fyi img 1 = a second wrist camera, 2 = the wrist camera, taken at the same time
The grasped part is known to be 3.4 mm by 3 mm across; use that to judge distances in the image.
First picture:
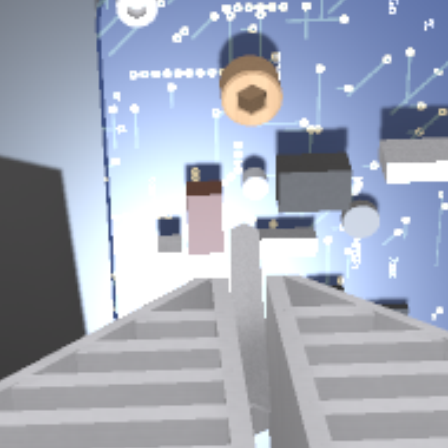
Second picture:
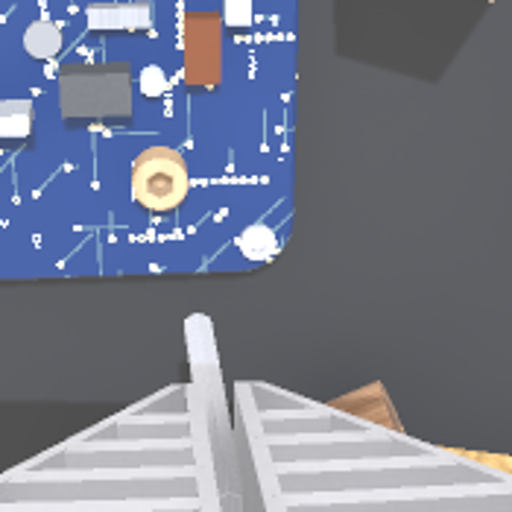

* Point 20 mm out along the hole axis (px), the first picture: x=264, y=173
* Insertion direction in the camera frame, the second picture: [-0.02, -0.50, 0.86]
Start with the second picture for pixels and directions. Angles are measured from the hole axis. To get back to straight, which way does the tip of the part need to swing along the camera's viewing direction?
Away from the camera
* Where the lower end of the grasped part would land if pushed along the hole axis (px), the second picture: x=184, y=195
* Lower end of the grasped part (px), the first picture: x=244, y=235
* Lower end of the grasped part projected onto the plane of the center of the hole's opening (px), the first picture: x=226, y=89
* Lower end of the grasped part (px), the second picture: x=197, y=324
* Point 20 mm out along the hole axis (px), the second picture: x=164, y=248
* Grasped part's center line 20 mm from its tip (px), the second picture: x=215, y=429
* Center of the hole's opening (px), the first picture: x=252, y=99
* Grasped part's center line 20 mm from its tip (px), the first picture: x=249, y=342
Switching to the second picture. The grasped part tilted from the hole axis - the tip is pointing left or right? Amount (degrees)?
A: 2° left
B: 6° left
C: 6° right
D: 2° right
A
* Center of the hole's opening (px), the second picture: x=160, y=185
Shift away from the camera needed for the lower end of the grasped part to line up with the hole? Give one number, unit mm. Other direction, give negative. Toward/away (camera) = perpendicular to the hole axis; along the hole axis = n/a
-1.8
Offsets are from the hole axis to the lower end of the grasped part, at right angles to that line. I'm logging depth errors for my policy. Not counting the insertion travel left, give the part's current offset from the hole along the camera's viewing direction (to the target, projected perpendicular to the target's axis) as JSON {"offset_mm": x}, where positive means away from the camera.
{"offset_mm": 1.8}
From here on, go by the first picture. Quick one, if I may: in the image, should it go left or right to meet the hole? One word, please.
right
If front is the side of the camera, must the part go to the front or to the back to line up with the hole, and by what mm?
To the back, 2.0 mm.
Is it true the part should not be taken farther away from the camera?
No
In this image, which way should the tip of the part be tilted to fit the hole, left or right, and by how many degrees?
Left, 2 degrees
